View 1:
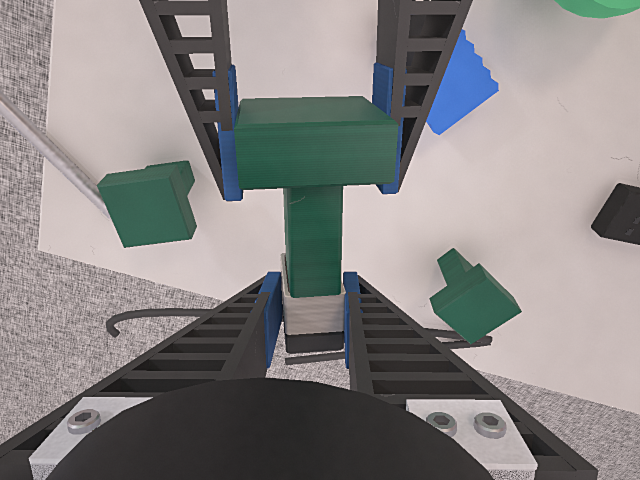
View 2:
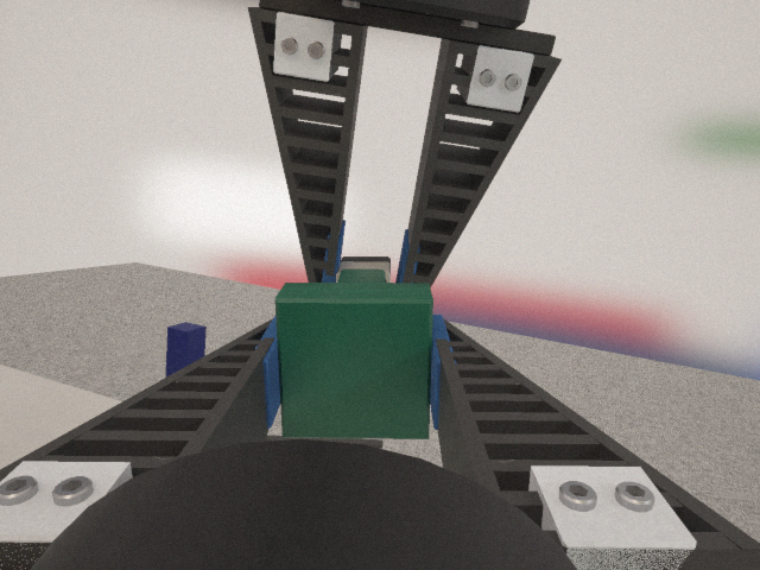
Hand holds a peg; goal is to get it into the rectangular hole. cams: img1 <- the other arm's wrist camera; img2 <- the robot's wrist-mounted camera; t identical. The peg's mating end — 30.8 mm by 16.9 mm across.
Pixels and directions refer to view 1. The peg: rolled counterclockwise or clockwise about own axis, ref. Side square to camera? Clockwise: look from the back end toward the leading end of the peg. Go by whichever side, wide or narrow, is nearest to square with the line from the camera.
Counterclockwise
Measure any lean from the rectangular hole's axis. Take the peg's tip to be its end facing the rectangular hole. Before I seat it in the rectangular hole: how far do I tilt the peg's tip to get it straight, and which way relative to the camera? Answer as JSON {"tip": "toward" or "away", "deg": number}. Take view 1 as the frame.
{"tip": "toward", "deg": 3}
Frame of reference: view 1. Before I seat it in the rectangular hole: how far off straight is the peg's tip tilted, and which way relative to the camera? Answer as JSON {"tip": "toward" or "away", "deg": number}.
{"tip": "away", "deg": 3}
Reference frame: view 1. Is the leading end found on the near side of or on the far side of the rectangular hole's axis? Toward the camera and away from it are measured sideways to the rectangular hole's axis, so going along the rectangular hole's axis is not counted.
Near side
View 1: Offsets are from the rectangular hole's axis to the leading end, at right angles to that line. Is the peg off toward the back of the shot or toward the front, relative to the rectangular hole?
Toward the front
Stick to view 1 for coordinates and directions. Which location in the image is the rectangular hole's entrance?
(310, 271)
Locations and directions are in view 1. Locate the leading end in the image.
(311, 273)
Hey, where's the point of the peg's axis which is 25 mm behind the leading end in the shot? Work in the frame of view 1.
(310, 207)
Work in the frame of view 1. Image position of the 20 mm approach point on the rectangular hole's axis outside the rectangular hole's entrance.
(310, 219)
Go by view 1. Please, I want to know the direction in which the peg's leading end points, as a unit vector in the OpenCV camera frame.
[0.00, 0.90, 0.44]
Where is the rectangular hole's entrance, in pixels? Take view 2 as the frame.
(363, 315)
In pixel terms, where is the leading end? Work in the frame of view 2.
(363, 308)
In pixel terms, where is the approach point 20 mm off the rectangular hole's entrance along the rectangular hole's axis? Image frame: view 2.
(360, 336)
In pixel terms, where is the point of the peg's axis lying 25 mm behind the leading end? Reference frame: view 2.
(360, 331)
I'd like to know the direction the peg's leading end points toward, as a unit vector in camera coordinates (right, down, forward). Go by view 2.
[0.01, -0.28, 0.96]
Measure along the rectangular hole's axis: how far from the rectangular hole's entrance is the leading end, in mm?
1.0 mm
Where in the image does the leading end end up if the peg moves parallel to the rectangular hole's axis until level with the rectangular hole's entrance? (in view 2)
(363, 307)
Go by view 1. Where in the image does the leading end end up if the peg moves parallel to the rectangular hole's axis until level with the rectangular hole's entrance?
(311, 275)
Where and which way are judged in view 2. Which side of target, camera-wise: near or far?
Near.
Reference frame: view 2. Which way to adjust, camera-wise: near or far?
Far.
